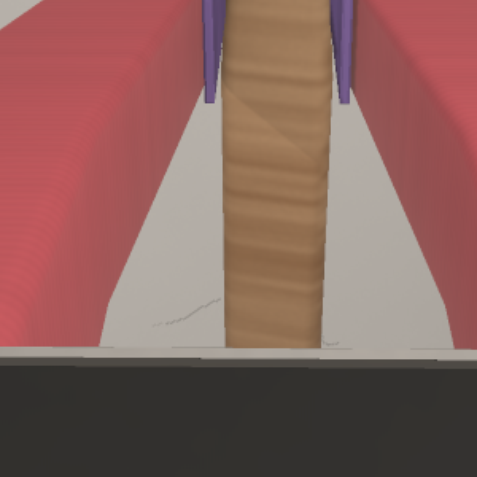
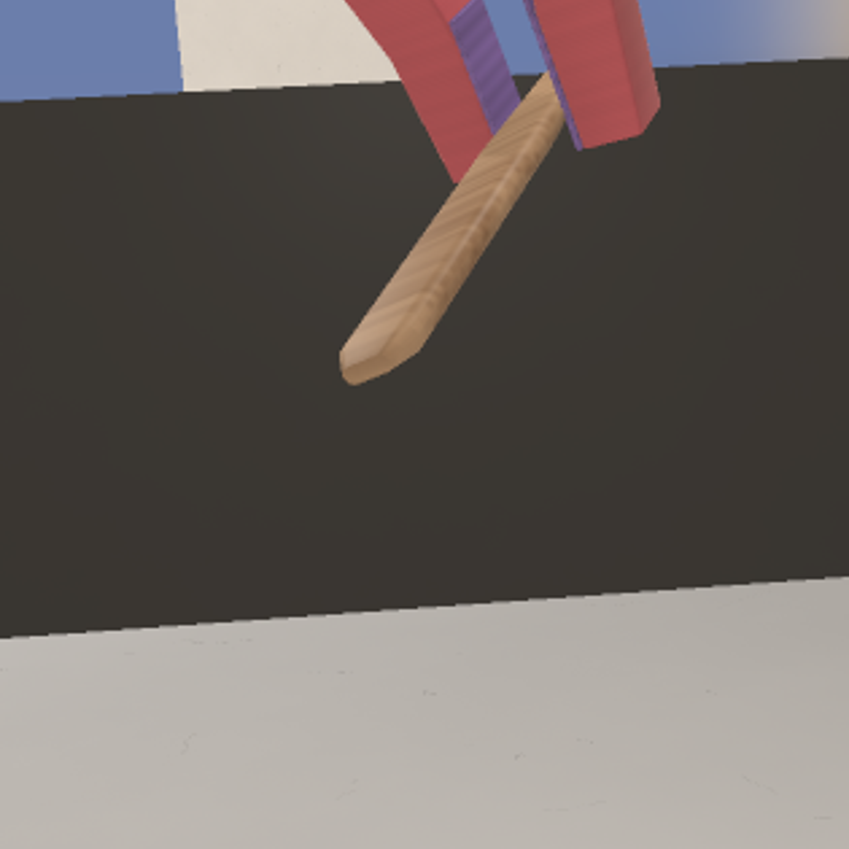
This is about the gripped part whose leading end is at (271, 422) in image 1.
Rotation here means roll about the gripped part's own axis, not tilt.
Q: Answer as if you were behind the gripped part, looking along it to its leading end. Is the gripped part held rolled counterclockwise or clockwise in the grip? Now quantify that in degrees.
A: 10° clockwise
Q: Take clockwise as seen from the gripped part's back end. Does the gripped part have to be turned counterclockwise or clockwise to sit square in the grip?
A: Counterclockwise
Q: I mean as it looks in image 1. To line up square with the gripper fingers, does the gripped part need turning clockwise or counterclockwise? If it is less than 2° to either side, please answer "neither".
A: Counterclockwise
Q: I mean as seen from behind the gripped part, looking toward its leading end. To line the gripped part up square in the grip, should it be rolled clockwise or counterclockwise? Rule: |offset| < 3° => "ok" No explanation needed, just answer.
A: Counterclockwise
